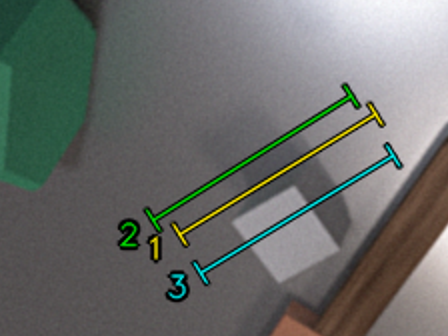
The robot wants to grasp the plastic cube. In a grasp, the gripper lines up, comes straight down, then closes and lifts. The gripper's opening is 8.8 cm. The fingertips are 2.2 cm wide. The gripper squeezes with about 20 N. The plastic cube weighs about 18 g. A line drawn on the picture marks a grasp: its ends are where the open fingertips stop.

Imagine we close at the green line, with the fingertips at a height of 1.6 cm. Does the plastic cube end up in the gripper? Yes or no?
No
